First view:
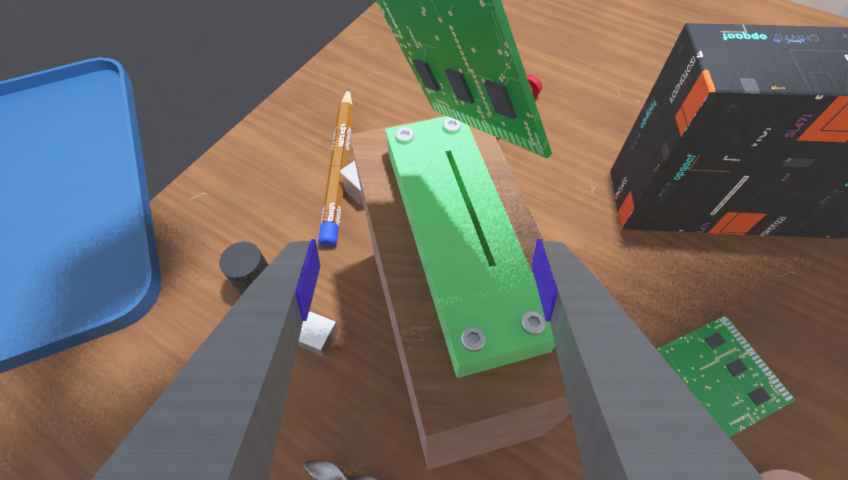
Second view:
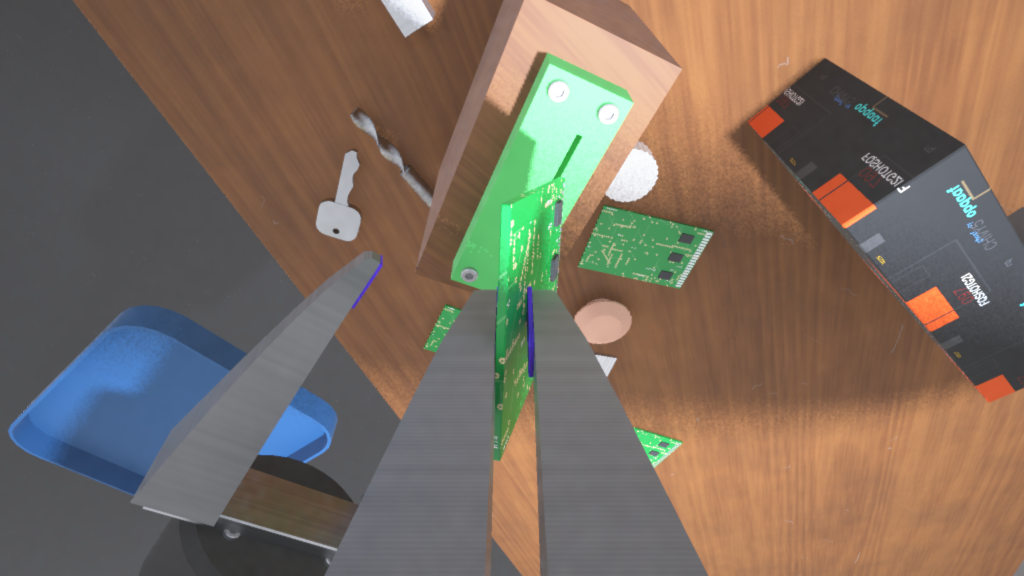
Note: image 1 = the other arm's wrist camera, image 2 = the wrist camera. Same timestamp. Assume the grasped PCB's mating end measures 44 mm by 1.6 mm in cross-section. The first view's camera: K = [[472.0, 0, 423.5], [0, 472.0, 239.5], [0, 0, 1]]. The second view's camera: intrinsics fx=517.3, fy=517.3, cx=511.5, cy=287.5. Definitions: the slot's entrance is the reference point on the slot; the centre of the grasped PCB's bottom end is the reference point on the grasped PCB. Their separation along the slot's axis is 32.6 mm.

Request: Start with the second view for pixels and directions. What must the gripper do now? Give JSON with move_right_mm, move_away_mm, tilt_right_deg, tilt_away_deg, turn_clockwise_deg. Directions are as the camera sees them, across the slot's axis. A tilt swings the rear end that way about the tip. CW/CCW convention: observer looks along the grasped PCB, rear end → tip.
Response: {"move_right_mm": -0.6, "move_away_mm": -1.8, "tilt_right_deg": 9, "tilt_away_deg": 25, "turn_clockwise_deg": 24}
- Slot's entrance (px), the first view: (468, 203)
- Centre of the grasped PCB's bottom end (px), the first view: (484, 129)
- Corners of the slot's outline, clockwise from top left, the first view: (444, 151), (450, 150), (496, 265), (489, 266)
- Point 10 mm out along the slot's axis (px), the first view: (471, 183)
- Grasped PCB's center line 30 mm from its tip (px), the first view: (434, 16)
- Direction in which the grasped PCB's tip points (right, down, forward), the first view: [0.43, 0.60, 0.67]
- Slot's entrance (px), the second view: (547, 194)
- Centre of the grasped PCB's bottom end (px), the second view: (556, 256)
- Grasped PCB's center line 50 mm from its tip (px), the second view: (522, 308)
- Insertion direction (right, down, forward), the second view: [0.00, -0.63, 0.77]
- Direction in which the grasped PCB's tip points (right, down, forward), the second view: [0.21, -0.26, 0.94]
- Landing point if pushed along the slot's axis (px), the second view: (550, 198)
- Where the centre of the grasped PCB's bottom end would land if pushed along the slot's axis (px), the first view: (474, 206)
